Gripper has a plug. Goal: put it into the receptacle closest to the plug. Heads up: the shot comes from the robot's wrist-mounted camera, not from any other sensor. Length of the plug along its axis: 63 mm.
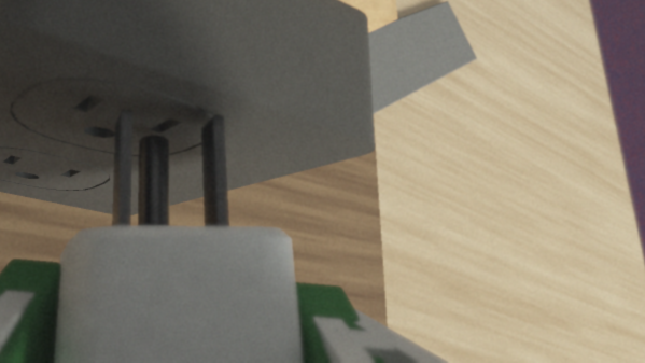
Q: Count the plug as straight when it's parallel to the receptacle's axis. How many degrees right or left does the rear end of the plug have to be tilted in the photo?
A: 7.3° left.
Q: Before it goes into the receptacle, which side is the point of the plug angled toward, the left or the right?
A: It's angled toward the left.
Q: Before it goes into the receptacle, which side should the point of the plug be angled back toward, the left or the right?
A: It should be angled back toward the right.
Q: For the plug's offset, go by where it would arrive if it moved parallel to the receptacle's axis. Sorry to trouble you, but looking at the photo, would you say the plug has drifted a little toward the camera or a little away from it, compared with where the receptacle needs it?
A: toward
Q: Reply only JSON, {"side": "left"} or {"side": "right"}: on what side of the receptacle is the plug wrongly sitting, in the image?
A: {"side": "right"}
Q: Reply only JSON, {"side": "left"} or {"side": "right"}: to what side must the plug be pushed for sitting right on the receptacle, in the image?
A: {"side": "left"}
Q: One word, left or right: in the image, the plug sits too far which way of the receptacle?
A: right
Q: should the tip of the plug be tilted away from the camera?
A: yes
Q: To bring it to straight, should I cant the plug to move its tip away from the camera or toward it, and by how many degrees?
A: Tip away from the camera, 2.3°
